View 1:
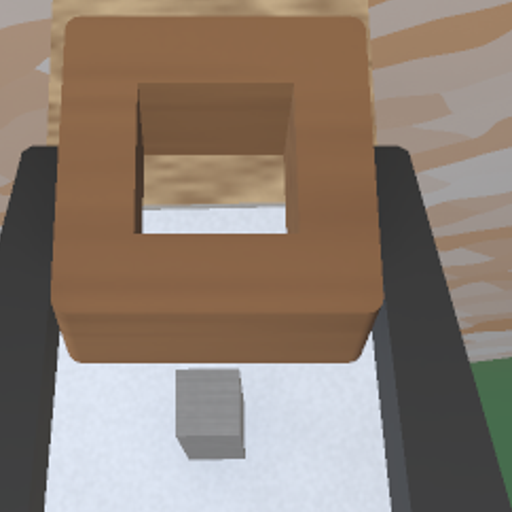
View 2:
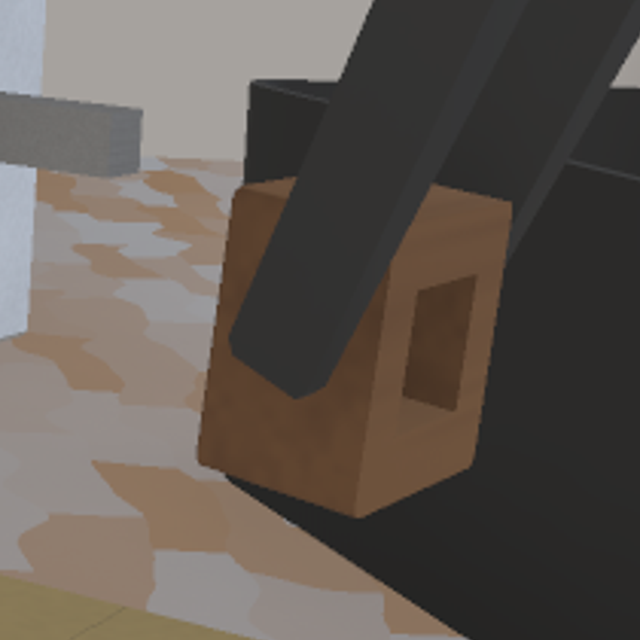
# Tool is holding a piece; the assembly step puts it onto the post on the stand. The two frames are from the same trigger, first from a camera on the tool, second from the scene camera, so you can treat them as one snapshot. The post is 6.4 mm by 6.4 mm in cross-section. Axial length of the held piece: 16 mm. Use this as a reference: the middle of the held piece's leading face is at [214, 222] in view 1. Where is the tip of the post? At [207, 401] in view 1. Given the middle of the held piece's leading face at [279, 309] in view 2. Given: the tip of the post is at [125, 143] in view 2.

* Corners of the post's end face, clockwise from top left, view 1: [175, 369], [239, 368], [240, 435], [175, 436]
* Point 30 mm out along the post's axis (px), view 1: [190, 348]
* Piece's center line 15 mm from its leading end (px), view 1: [216, 159]
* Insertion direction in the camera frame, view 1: [0.05, 0.41, 0.91]
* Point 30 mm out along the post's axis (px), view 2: [417, 182]
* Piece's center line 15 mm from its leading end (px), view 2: [430, 351]
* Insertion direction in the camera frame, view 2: [-0.81, -0.08, 0.58]
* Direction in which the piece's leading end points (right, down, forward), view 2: [-0.78, -0.16, 0.61]
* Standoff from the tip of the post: 18 mm
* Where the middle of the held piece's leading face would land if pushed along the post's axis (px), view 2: [109, 279]
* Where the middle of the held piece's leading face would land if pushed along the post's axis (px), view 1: [221, 268]

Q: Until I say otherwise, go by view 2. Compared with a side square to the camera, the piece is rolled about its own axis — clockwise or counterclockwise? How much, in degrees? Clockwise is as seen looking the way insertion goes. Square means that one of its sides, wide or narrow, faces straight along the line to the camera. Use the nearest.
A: Counterclockwise, 14°

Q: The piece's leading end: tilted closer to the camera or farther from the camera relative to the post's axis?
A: Farther

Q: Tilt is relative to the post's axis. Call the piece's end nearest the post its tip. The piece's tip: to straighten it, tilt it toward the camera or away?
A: Toward, by 2°.

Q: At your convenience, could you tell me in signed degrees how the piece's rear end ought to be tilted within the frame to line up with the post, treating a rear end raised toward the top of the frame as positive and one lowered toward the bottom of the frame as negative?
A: +5°

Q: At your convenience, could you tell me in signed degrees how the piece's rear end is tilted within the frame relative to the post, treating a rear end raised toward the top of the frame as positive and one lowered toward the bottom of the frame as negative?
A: -5°

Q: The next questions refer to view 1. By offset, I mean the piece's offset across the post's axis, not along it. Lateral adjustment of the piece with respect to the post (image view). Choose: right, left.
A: Left

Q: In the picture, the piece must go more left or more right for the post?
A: More left
